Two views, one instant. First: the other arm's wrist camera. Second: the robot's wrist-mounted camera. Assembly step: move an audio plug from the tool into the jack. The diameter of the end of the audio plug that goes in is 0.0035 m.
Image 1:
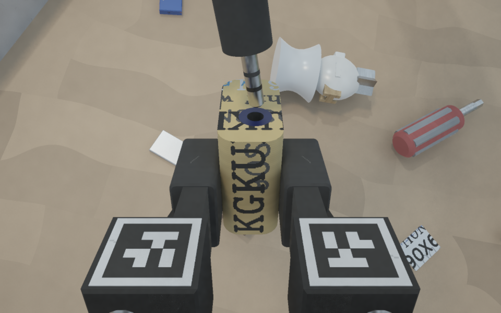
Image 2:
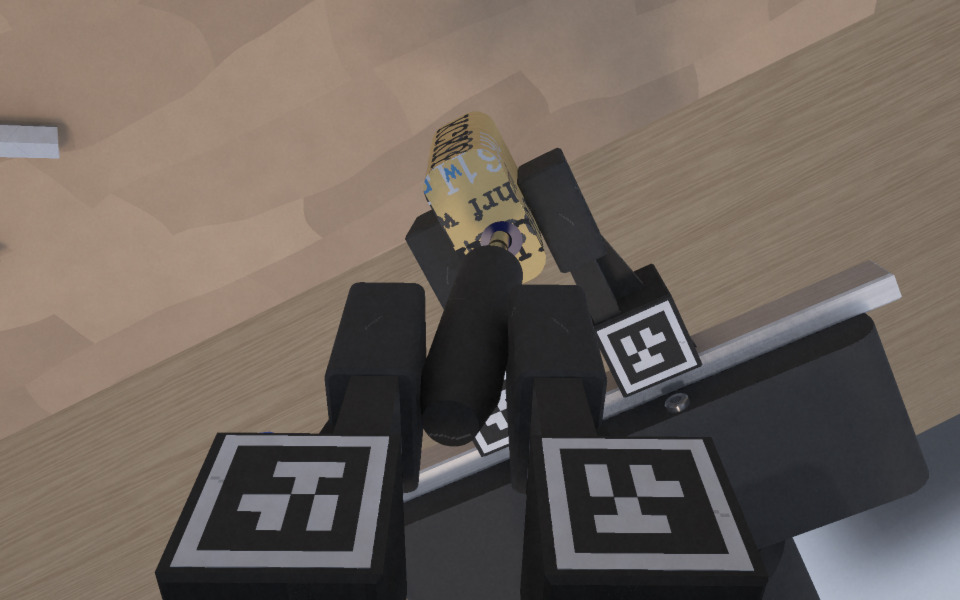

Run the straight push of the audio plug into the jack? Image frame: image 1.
Not yet. Swing the audio plug's back end 9° right, pivoting on its tip. Shift the audio plug 1.3 mm closer to the camera. Then guide it straight in.
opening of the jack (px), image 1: (255, 116)
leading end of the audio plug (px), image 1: (257, 104)
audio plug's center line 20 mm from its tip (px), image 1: (242, 16)
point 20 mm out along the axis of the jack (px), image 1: (256, 30)
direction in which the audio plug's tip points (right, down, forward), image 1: [0.15, 0.78, 0.61]
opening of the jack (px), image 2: (501, 240)
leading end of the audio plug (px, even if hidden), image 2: (500, 238)
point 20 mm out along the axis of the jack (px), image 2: (505, 288)
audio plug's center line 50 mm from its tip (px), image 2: (453, 410)
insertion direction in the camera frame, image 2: [-0.01, -0.44, 0.90]
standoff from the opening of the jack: 2.3 mm
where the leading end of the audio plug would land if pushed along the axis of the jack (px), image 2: (500, 234)
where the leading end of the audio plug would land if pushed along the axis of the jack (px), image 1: (256, 113)
